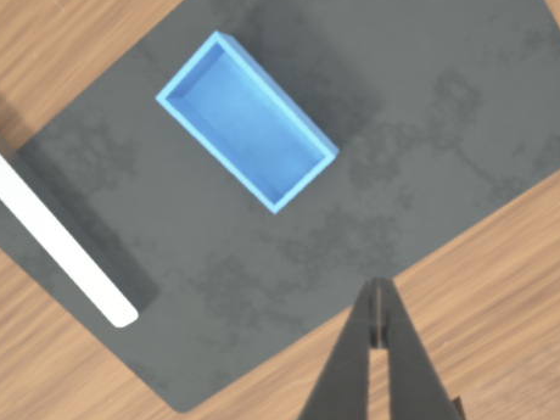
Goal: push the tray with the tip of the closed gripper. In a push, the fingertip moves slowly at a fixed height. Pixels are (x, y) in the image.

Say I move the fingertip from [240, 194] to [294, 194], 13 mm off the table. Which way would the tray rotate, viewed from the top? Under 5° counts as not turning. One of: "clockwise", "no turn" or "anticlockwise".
anticlockwise
